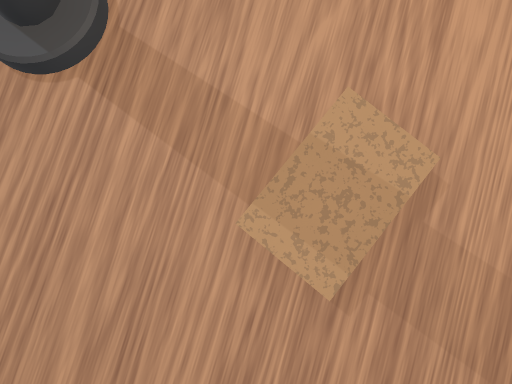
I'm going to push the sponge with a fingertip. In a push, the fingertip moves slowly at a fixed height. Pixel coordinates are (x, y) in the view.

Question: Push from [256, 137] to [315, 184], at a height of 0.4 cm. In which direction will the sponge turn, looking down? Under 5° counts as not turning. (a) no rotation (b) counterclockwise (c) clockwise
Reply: a
